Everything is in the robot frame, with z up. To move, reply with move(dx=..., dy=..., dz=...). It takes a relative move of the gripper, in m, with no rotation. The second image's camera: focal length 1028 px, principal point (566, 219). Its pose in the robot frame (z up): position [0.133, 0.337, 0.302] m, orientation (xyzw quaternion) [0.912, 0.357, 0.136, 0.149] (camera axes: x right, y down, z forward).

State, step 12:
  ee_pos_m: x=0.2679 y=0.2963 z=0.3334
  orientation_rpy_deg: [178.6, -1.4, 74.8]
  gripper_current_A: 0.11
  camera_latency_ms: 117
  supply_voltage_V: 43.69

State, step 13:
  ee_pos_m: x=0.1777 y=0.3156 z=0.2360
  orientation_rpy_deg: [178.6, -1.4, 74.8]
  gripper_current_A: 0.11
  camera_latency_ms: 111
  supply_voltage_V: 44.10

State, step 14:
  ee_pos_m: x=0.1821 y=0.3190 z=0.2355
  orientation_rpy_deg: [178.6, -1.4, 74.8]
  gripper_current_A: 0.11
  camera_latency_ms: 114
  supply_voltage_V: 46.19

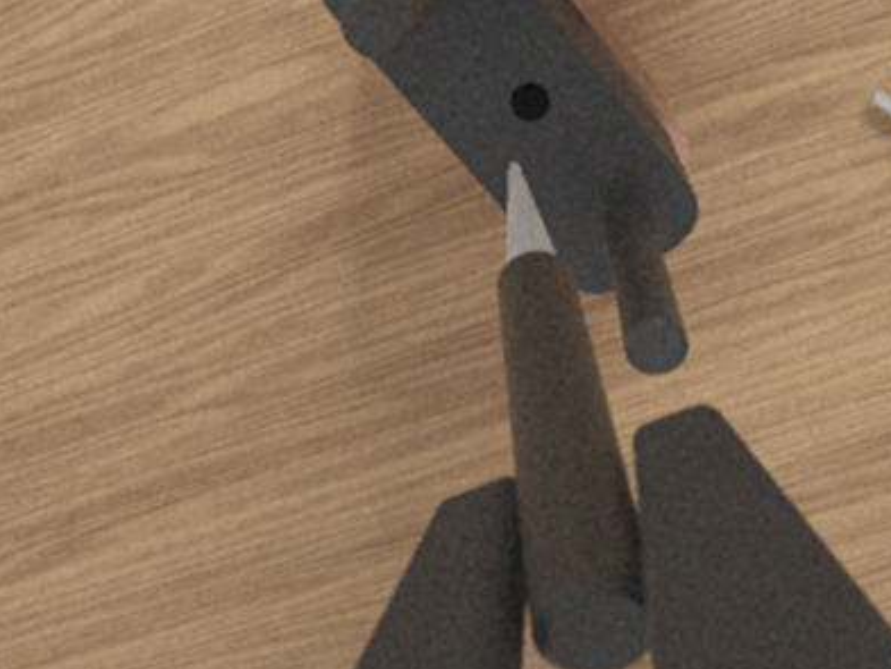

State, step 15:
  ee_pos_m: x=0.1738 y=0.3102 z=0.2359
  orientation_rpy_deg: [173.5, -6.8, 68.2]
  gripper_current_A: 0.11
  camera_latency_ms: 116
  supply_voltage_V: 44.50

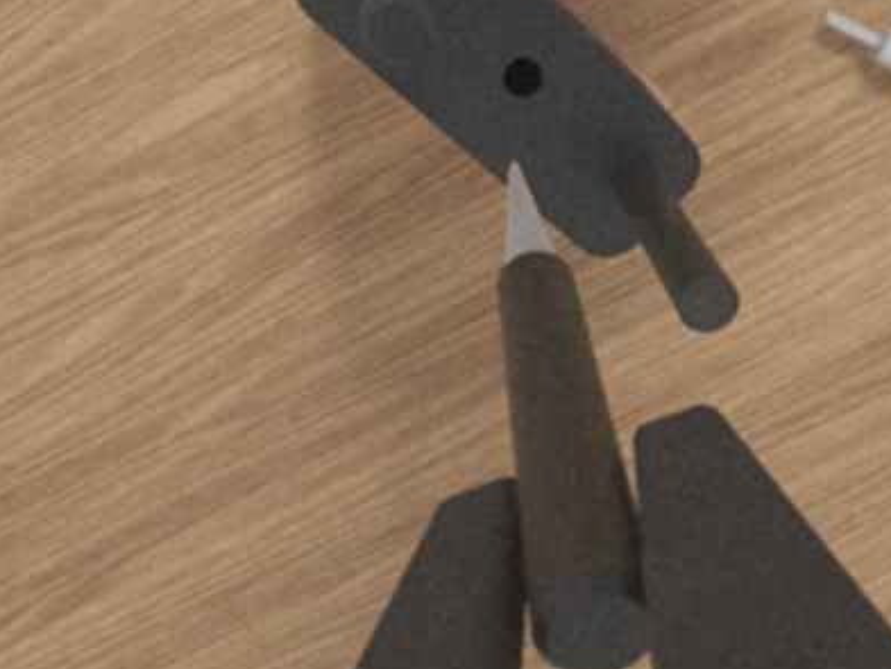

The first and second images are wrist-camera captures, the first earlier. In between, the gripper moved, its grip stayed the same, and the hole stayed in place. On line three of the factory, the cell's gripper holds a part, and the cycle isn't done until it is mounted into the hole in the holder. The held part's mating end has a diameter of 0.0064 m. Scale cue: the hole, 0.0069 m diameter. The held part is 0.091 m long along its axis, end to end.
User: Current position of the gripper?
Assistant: x=0.1738 y=0.3102 z=0.2359
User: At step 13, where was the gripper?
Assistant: x=0.1777 y=0.3156 z=0.2360
